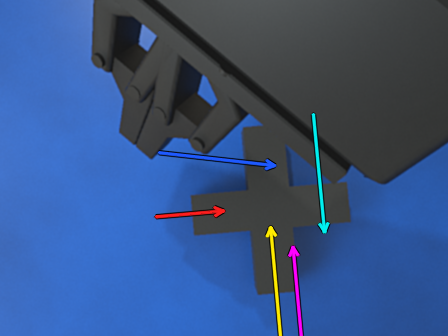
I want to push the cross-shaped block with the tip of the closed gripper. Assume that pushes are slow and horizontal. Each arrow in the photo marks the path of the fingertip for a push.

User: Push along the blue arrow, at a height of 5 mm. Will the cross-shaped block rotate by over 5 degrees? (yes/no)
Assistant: yes
